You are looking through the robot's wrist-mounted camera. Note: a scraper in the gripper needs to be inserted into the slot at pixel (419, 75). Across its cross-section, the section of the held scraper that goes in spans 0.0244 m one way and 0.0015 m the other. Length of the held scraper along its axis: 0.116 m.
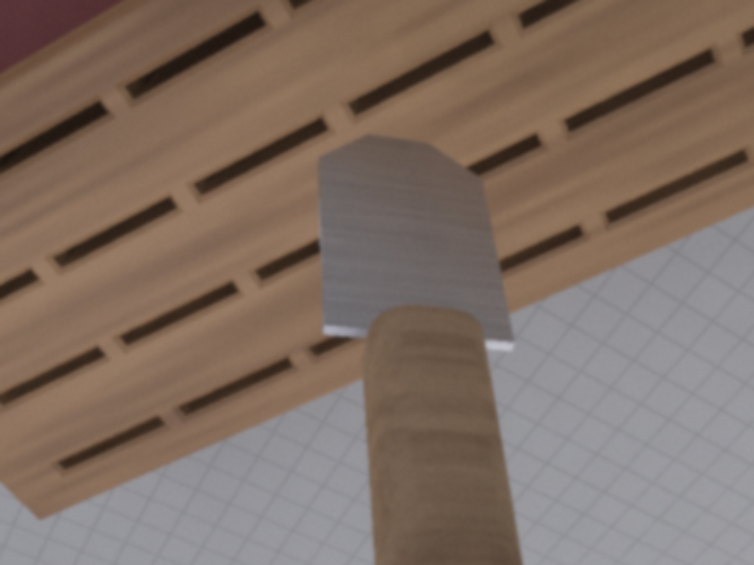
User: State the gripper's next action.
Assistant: Swing the scraper's rear end 8 degrees to the left and 14 degrees toward the viewer, pivoting on its tip. Roll it 39 degrees anticlockwise, as seen from its rear end. Move the scraper 0.2 cm to the right and 0.7 cm toward the viewer. Then guide it straight in.
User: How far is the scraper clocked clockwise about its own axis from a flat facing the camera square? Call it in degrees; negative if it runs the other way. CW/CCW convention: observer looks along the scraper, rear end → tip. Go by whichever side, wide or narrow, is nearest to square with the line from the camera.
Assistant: 16
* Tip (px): (398, 140)
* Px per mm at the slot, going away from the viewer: 6.5
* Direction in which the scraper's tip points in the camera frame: [-0.13, -0.79, 0.60]
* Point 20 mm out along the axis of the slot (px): (415, 118)
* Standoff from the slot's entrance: 1.1 cm
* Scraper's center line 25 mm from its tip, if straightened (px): (388, 207)
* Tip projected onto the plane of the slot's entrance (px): (401, 115)
